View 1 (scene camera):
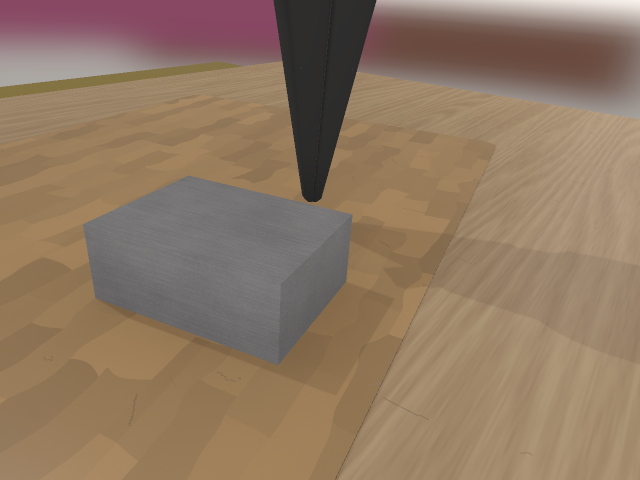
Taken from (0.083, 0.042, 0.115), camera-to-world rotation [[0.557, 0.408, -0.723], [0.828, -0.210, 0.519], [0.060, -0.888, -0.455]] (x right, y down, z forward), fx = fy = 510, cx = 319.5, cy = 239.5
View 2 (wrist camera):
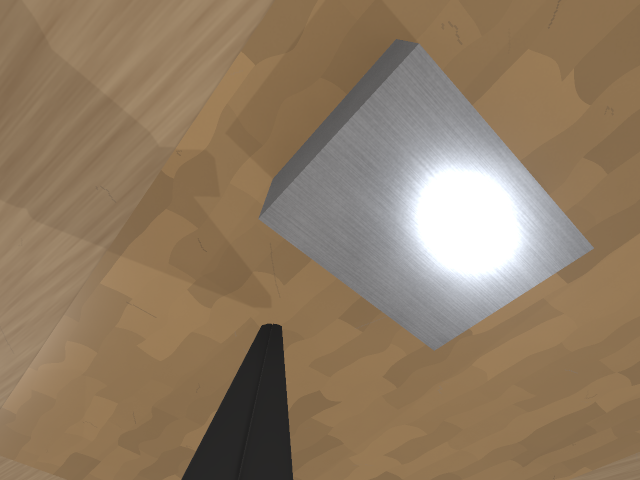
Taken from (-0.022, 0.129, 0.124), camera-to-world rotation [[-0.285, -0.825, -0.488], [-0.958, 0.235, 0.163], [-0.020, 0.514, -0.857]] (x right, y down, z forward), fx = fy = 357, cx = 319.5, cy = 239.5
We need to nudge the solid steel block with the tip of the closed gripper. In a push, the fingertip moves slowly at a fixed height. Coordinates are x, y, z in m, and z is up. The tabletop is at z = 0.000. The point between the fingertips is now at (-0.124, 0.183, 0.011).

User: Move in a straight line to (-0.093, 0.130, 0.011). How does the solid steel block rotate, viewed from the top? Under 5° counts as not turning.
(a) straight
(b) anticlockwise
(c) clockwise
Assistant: a

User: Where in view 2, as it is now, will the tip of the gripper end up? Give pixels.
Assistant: (376, 242)

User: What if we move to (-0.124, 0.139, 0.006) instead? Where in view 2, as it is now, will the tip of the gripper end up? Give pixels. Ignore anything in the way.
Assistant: (369, 301)

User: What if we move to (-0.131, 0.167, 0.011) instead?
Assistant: (312, 332)

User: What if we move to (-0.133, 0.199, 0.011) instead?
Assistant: (246, 350)
